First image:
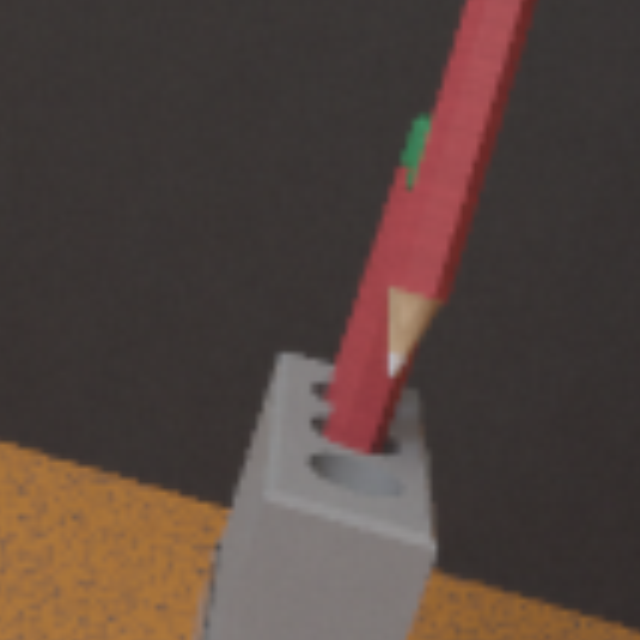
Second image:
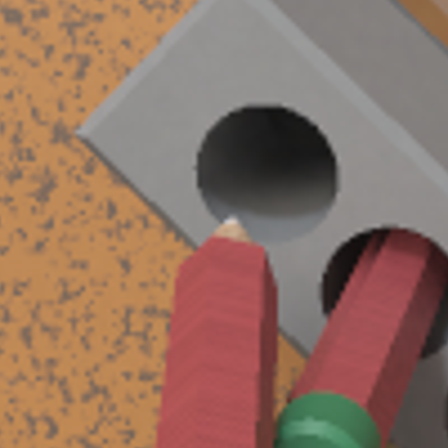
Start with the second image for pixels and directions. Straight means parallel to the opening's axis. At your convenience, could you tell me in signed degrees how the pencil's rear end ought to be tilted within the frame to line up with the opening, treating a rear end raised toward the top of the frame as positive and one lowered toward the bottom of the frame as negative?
+9°
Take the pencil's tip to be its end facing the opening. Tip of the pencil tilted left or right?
Left
